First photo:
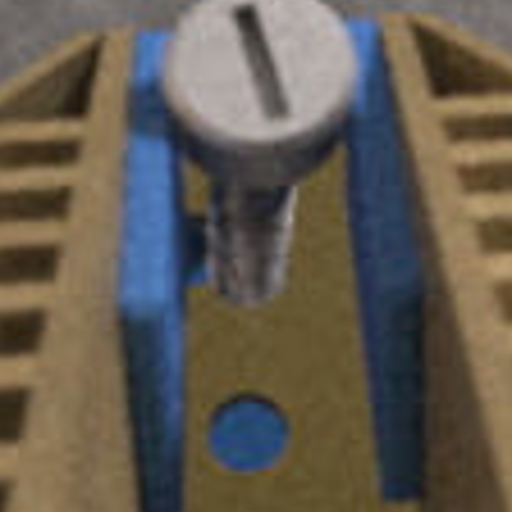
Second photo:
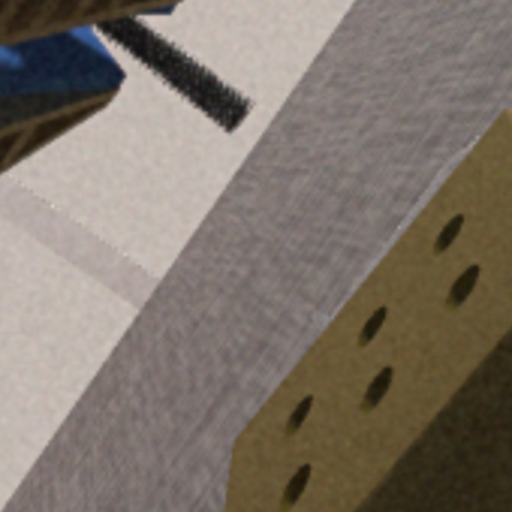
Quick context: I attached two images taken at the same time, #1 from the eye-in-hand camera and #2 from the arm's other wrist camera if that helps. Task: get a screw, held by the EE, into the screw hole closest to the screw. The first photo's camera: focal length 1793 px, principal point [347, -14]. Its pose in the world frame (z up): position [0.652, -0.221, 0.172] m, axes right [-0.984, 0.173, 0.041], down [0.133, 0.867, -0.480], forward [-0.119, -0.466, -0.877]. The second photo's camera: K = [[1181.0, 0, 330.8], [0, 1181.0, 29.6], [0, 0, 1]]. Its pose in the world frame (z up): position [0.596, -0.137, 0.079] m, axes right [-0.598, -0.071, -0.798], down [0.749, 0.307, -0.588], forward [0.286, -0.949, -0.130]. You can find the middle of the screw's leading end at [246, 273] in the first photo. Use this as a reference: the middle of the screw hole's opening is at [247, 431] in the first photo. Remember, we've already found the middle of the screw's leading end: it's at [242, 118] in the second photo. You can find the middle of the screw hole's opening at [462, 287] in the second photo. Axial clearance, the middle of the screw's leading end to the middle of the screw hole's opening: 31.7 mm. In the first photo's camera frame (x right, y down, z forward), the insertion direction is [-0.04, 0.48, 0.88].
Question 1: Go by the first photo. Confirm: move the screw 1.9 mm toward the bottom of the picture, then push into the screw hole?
Yes. It's already straight, so go ahead.
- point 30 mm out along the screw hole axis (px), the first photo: [244, 310]
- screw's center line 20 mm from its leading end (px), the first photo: [254, 146]
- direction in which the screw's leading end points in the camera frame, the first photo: [-0.07, 0.48, 0.87]
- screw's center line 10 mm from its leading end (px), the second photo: [170, 64]
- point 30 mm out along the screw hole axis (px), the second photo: [250, 136]
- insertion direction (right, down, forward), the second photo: [0.80, 0.59, 0.13]
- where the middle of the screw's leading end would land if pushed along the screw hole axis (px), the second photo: [463, 276]
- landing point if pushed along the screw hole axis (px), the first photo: [250, 407]

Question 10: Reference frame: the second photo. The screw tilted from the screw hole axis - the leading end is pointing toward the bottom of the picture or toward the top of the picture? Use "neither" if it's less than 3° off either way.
neither
